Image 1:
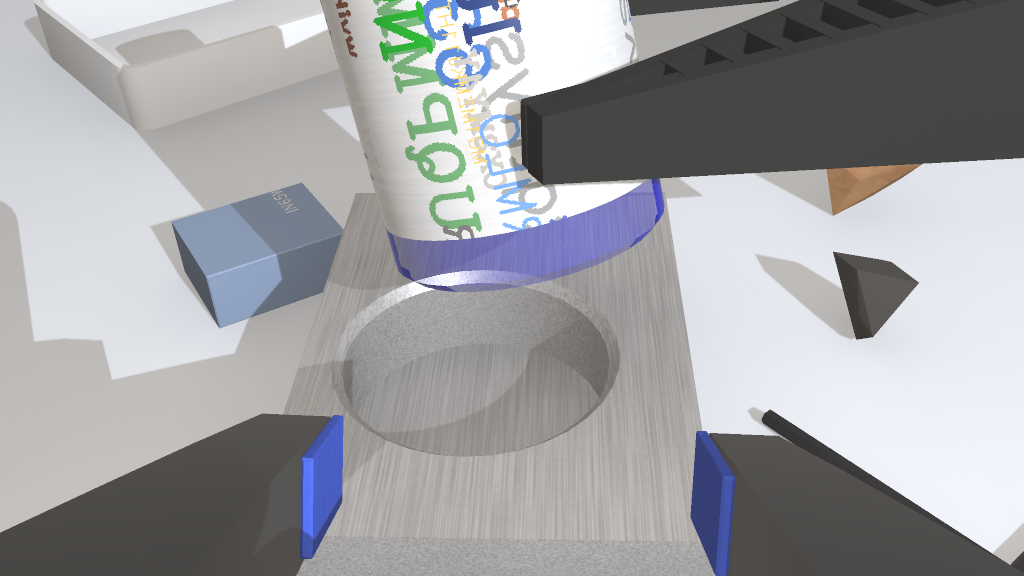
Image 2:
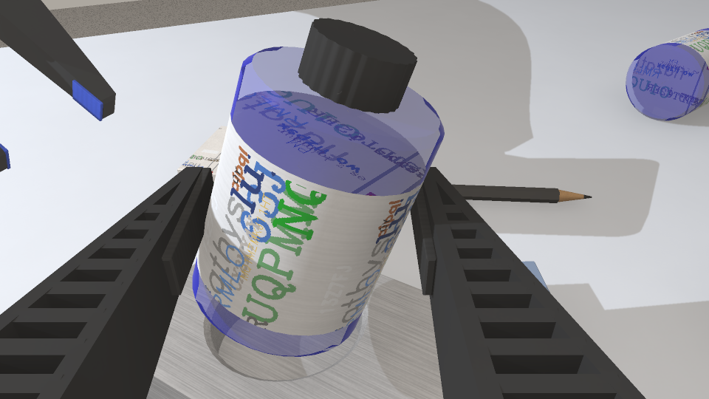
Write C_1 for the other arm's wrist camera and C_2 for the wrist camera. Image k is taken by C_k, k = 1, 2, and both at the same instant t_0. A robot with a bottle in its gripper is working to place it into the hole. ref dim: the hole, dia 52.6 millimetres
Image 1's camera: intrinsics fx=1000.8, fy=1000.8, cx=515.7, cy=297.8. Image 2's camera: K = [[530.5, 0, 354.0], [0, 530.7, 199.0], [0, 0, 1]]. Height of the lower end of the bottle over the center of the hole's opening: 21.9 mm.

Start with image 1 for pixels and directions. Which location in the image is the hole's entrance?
(475,352)
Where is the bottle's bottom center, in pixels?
(531,240)
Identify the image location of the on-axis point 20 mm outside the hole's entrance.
(470,269)
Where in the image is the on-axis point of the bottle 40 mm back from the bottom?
(481,27)
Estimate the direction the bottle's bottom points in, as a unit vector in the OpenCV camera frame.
[0.22, 0.91, 0.35]
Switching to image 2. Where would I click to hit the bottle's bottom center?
(277,293)
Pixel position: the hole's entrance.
(286,312)
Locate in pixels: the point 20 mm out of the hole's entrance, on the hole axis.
(282,269)
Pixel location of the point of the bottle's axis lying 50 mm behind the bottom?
(326,153)
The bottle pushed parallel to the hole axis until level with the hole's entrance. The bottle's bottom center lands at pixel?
(283,342)
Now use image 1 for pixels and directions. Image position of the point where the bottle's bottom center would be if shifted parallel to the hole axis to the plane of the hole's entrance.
(532,331)
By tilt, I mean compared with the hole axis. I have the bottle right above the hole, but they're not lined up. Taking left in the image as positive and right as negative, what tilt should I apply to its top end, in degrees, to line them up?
-11°
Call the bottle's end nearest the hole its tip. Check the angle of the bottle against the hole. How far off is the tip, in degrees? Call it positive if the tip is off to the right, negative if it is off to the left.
+11°
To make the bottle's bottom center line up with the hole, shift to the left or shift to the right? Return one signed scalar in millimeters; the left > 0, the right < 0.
11.6
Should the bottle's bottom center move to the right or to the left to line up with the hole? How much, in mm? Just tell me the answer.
Left, 11.6 mm
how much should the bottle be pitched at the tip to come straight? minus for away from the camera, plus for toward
-16°
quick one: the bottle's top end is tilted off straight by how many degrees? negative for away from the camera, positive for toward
-16°
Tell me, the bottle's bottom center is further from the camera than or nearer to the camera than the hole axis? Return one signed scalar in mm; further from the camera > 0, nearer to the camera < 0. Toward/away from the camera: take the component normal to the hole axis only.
5.9
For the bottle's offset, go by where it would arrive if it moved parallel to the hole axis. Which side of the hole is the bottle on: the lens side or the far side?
the far side
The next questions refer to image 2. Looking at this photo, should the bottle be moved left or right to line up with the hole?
It should be moved right.
